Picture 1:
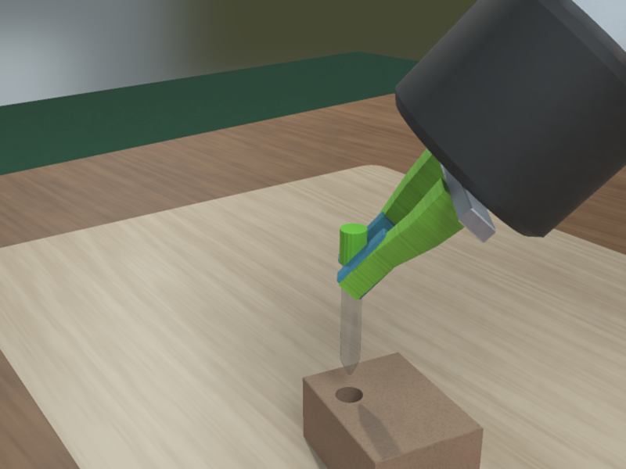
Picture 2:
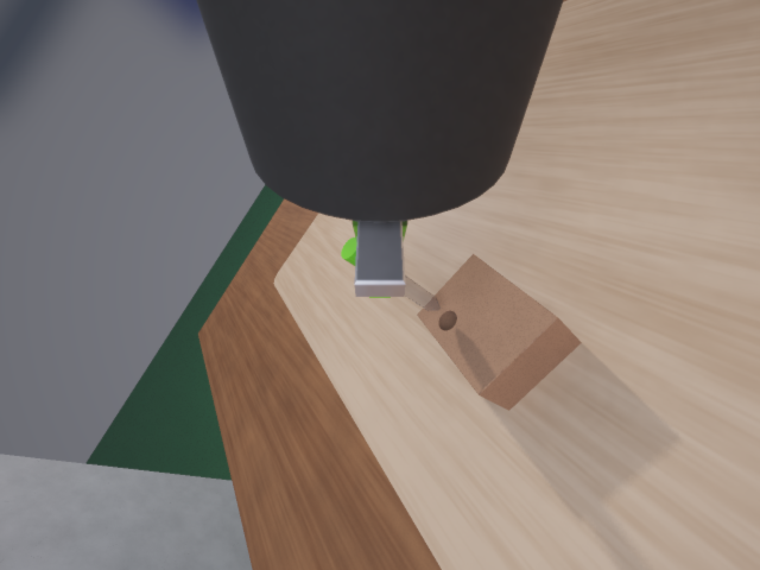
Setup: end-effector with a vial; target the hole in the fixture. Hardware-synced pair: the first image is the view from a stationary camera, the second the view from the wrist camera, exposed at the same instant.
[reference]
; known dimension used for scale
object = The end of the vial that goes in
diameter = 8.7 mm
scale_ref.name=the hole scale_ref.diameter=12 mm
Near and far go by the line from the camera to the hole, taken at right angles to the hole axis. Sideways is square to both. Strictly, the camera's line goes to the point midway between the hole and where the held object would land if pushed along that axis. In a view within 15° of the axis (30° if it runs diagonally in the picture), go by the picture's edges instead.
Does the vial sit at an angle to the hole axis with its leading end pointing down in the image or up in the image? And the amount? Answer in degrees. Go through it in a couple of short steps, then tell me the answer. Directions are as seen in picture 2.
Leading end at (438, 308)
50 mm back along its center line: (377, 267)
If it were straight, that would be at (377, 264)
The difference has a component of 1.5 px down in the image
At about 2.17 px/mm, that's 1.5 / 2.17 = 0.7 mm
Its tail end leans asin(0.7 / 50) = 1° that way, so its leading end points up in the image
Answer: up, 1°
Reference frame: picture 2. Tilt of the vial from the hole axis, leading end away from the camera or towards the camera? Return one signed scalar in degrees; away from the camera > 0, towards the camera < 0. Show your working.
Leading end at (438, 308)
50 mm back along its center line: (377, 267)
If it were straight, that would be at (377, 264)
The difference has a component of 2.0 px towards the camera
At about 1.21 px/mm, that's 2.0 / 1.21 = 1.7 mm
Its tail end leans asin(1.7 / 50) = 2° that way, so its leading end points away from the camera
Answer: 2
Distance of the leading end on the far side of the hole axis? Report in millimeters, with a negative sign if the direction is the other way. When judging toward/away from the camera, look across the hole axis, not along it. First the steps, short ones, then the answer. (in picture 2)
Picture 2: leading end at (438, 308), hole at (447, 320)
Picture 1: leading end at (349, 373), hole at (349, 394)
Let g be the gap along the axis, d the offset away from picture 2's camera, and s the offset downward in picture 2
s ≈ -2.6 mm
In picture 2 it looks 7.6 mm out along the axis: 0.66 g + 0.75 d + 0.01 s = 7.6
In picture 1 it looks 0.1 mm across the axis (right is positive): -0.63 d - 0.78 s = 0.1
Solving: g = 8.1 mm, d = 3.1 mm
Answer: 3.1
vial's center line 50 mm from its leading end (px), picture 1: (352, 269)
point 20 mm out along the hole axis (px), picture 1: (349, 354)
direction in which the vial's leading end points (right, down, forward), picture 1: [0.00, 0.91, 0.41]
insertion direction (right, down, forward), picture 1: [0.00, 0.93, 0.38]
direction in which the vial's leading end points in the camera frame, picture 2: [0.67, 0.42, 0.61]
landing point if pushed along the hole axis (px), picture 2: (446, 314)
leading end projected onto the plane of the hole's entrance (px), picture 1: (349, 389)
